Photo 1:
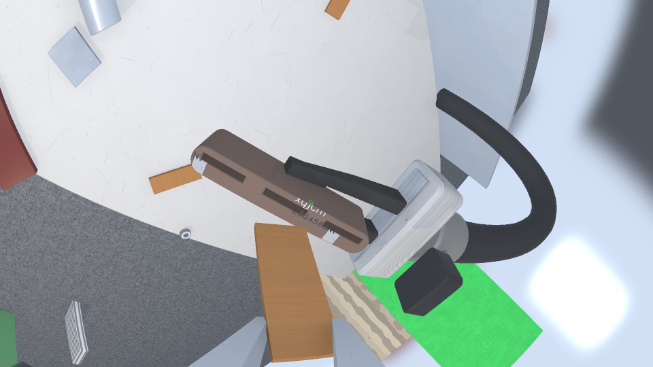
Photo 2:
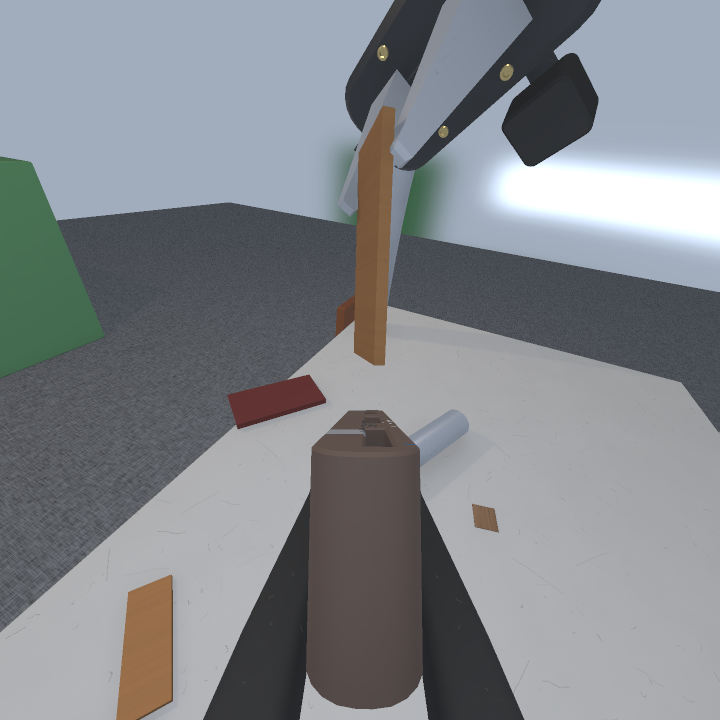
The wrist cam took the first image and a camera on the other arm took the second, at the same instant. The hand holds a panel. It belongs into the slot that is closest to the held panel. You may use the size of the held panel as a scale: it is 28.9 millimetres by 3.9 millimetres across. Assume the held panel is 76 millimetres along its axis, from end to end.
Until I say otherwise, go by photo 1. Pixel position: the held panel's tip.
(279, 226)
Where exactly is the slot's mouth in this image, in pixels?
(285, 202)
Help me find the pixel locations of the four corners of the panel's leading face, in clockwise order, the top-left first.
(255, 222), (305, 226), (303, 231), (254, 227)
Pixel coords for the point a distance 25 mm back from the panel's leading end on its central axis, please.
(286, 261)
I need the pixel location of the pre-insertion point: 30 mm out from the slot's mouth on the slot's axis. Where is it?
(278, 232)
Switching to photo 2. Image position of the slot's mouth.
(372, 419)
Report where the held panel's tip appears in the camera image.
(367, 358)
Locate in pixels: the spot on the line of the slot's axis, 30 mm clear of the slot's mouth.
(372, 338)
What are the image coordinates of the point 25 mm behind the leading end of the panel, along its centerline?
(369, 289)
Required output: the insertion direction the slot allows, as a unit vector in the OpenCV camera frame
[-0.01, 0.99, -0.11]
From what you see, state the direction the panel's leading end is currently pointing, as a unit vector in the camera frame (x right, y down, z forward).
[-0.03, 0.99, 0.17]
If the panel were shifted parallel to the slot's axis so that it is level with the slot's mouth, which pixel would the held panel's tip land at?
(367, 419)
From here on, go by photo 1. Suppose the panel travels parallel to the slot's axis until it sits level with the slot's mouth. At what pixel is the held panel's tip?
(284, 205)
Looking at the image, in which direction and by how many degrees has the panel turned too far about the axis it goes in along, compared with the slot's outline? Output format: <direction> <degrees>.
counterclockwise 16
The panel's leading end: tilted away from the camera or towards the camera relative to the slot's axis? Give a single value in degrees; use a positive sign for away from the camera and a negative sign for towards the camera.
-4
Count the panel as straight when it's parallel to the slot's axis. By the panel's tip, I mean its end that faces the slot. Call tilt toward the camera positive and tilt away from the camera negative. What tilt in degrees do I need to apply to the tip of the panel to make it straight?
-4°
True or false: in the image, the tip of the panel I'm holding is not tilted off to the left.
False
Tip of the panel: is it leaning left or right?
Left.
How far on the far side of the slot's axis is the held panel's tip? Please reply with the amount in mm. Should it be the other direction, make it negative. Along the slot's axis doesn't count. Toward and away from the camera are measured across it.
2
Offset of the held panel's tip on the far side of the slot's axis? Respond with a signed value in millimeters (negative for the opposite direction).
2
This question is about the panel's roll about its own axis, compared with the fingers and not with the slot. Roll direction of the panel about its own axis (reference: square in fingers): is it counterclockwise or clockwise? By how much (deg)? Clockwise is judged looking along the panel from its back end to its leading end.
clockwise, 18 degrees
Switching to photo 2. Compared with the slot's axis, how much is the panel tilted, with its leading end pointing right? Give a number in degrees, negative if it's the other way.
-2
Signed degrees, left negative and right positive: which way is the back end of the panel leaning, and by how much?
+2°
